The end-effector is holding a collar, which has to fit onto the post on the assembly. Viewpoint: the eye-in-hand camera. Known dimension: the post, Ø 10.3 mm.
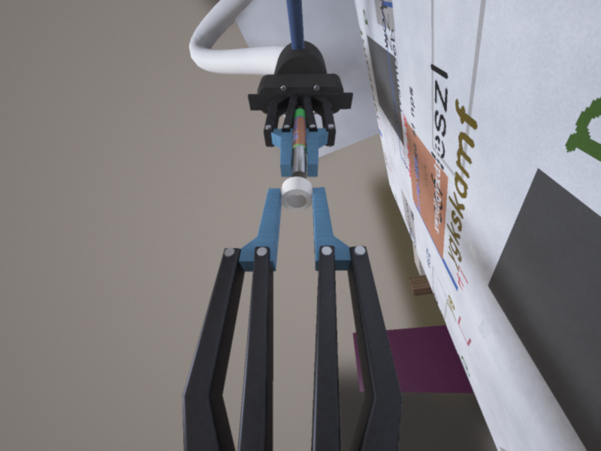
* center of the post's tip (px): (299, 177)
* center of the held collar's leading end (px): (297, 188)
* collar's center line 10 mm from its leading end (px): (296, 199)
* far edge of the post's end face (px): (298, 183)
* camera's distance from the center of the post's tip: 14.2 cm
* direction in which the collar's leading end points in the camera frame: [0.01, -0.79, 0.62]
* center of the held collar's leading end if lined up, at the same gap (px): (298, 186)
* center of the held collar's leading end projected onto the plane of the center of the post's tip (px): (297, 179)
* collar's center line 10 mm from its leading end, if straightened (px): (296, 199)
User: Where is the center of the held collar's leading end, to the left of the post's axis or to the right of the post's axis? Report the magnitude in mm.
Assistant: 1.2 mm left
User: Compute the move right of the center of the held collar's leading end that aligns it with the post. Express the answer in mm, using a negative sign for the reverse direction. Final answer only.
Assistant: 1.2
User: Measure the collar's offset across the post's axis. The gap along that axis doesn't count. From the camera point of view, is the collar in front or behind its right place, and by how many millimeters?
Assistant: Behind, 2.1 mm
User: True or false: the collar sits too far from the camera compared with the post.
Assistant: True
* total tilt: 0°
